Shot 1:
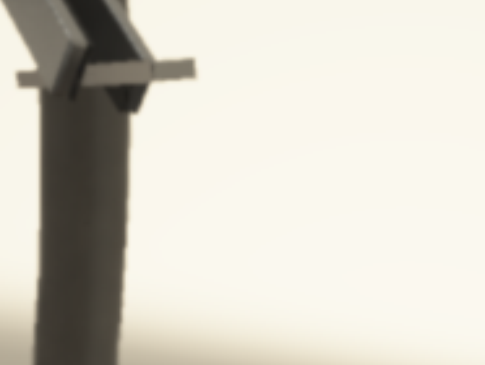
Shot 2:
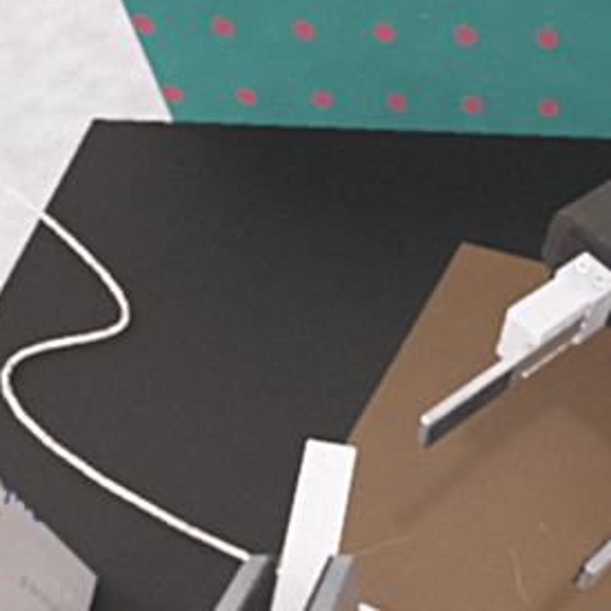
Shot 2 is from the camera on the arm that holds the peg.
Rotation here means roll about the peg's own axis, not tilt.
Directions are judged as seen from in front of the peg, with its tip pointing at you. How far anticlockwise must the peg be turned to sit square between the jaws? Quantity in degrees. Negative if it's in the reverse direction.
-17
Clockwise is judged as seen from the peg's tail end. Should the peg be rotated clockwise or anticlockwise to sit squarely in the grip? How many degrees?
Anticlockwise, 17°
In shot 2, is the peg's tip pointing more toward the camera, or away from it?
Away
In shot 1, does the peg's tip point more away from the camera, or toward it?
Toward
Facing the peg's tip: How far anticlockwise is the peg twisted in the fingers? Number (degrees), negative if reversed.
17
